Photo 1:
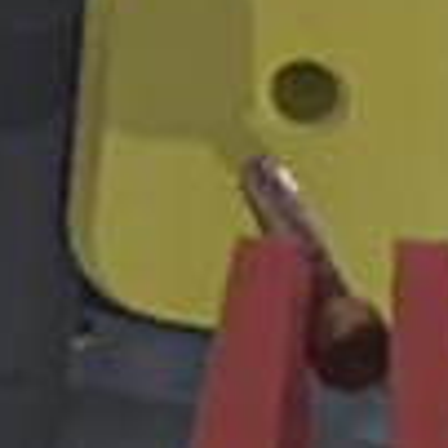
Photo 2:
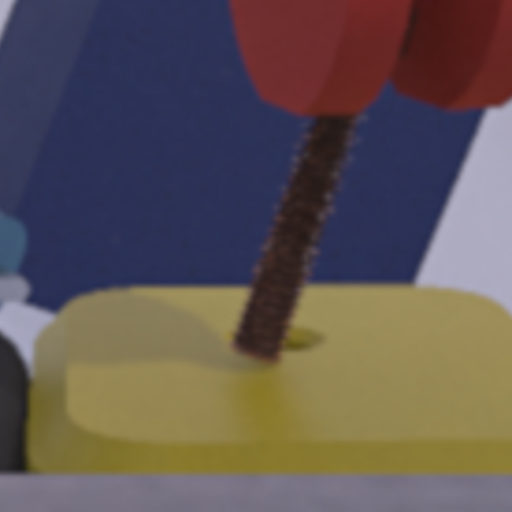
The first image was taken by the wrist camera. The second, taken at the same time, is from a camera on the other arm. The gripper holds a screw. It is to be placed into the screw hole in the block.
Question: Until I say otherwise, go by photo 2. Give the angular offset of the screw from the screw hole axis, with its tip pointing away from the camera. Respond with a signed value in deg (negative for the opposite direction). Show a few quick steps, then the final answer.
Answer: If it were straight, the screw would be seen about 74° from end-on
It's seen about 80° from end-on
Its rear end leans 80 - 74 = 6° further from the camera, so its tip points nearer to the camera
=> -6
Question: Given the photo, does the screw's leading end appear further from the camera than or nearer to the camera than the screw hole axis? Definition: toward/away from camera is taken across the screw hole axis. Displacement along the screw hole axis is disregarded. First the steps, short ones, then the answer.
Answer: Photo 2: tip at (253, 355), screw hole at (275, 337)
Photo 1: tip at (259, 175), screw hole at (303, 97)
Let g be the gap along the axis, d the offset away from photo 2's camera, and s the offset to the right in photo 2
s ≈ -1.1 mm
In photo 2 it looks -0.9 mm out along the axis: 0.97 g + 0.26 d = -0.9
In photo 1 it looks 5.0 mm out along the axis: 0.46 g - 0.88 d + 0.16 s = 5.0
Solving: g = 0.6 mm, d = -5.6 mm
=> nearer
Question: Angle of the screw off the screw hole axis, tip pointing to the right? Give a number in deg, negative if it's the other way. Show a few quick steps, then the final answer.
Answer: Tip at (253, 355)
10 mm back along its center line: (316, 172)
If it were straight, that would be at (254, 163)
The difference has a component of 62.6 px to the right
At about 19.43 px/mm, that's 62.6 / 19.43 = 3.2 mm
Its rear end leans asin(3.2 / 10) = 19° that way, so its tip points to the left
=> -19
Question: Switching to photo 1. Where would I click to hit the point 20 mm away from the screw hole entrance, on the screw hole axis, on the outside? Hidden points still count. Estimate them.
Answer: (281, 285)
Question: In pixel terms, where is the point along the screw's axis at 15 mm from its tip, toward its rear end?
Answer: (330, 311)
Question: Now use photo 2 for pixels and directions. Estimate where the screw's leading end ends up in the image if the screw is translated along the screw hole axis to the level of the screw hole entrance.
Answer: (253, 366)
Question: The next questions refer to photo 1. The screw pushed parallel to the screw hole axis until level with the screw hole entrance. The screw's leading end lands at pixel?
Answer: (260, 170)
